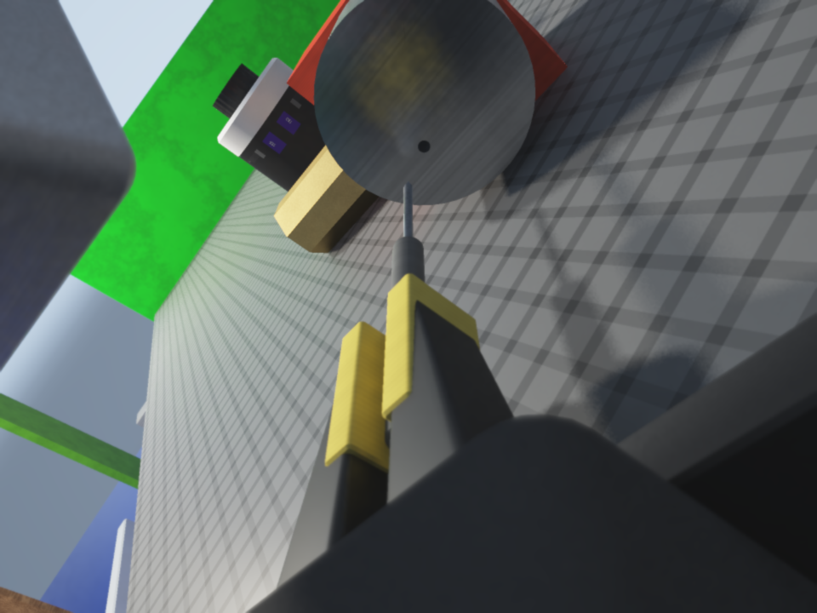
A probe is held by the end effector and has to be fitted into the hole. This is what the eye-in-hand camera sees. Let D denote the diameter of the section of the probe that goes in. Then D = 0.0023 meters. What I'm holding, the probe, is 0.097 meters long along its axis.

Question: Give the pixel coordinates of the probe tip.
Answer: (408, 181)
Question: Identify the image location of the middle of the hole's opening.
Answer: (424, 146)
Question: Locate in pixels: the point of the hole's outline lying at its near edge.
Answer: (423, 140)
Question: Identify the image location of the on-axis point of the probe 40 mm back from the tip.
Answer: (408, 254)
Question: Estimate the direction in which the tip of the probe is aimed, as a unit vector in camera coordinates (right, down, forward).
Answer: [0.00, -0.58, 0.82]
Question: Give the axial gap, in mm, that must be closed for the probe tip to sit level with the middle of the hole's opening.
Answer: 11.3 mm
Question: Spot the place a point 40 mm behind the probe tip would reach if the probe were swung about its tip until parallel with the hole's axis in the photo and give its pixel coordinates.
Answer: (408, 254)
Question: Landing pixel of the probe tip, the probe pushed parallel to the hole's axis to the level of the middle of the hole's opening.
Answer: (408, 166)
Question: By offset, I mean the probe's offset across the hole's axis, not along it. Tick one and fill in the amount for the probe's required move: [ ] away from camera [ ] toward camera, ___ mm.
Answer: Toward camera, 5.8 mm
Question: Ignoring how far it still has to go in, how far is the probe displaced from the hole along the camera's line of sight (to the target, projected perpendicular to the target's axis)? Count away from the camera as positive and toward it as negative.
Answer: +5.8 mm
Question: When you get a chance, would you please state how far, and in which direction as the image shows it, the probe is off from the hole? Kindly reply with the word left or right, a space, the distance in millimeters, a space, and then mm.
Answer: left 4.8 mm
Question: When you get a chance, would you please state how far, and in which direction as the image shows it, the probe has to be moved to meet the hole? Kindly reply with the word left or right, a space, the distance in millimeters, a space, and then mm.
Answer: right 4.8 mm
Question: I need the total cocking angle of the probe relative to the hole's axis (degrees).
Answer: 0°
